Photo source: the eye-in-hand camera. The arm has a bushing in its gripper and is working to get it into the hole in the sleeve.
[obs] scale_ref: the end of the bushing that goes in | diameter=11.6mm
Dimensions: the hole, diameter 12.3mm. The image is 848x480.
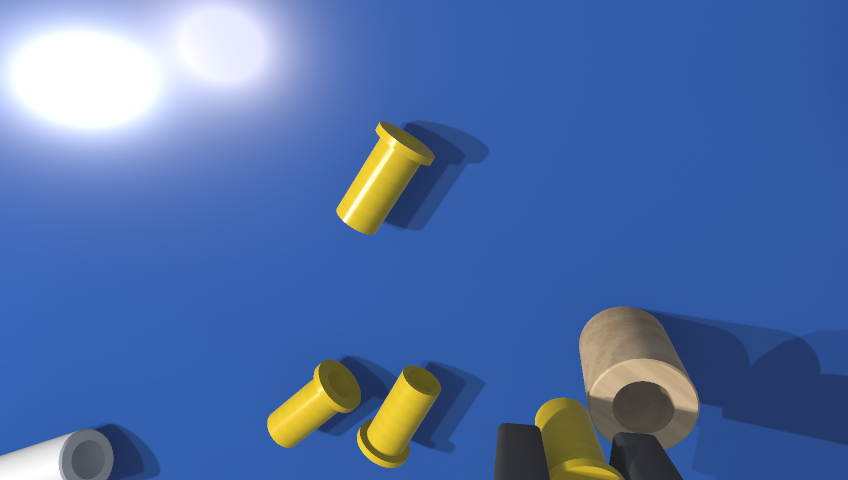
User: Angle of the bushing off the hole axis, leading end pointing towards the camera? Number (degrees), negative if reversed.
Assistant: 2
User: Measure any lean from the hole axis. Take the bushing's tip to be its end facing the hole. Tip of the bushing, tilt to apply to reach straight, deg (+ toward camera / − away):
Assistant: -2°
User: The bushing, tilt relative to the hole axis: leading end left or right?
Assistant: left
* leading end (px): [562, 422]
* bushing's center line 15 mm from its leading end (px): [575, 468]
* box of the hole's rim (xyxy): [612, 381, 674, 433]
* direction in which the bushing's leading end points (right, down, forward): [0.08, -0.27, 0.96]
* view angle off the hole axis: 32°
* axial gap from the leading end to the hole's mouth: 3 mm
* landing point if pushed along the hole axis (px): [562, 414]
